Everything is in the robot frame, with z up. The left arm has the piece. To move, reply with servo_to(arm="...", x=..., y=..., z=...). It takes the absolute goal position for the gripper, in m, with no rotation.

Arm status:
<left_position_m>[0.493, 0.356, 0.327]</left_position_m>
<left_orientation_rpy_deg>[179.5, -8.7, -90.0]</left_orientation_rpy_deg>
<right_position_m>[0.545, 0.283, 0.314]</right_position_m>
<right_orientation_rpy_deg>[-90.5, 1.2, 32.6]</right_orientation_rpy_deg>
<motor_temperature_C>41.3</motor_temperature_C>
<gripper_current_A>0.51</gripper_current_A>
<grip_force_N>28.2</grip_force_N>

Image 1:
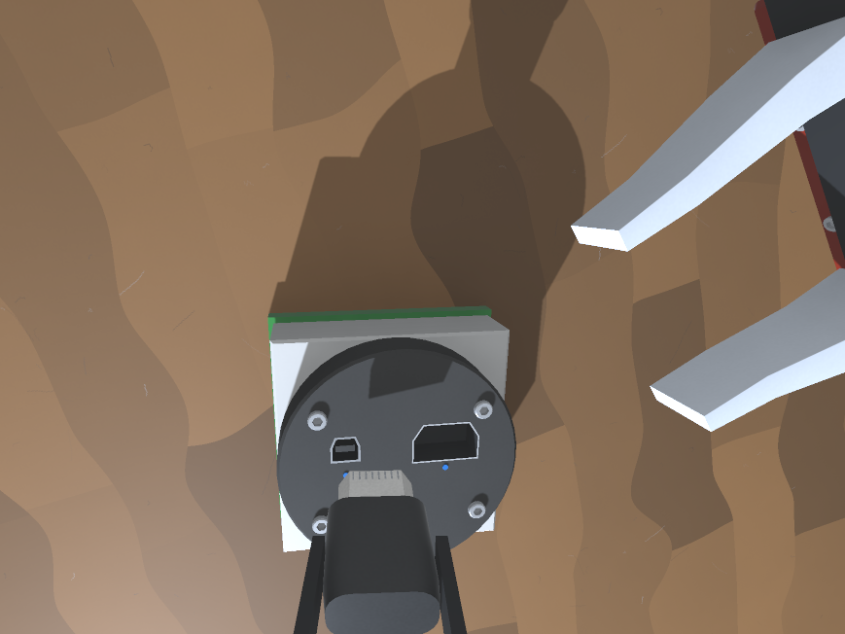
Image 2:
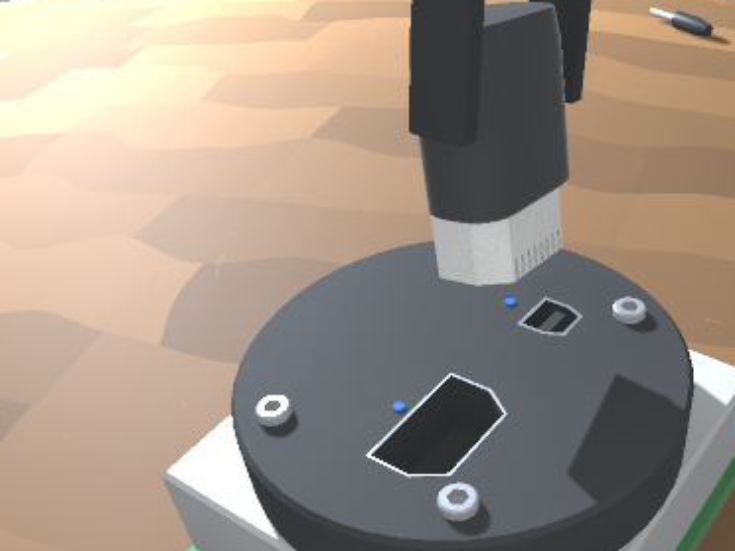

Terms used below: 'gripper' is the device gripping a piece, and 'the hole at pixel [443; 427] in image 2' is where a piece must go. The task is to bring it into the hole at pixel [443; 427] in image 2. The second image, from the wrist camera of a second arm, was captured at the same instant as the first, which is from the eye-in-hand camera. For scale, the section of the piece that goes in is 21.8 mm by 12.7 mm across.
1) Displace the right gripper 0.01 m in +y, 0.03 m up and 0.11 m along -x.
servo_to(arm="right", x=0.435, y=0.293, z=0.344)
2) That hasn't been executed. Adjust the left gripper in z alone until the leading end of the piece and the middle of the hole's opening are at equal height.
servo_to(arm="left", x=0.493, y=0.356, z=0.311)
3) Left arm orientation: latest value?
[179.5, -8.7, -90.0]
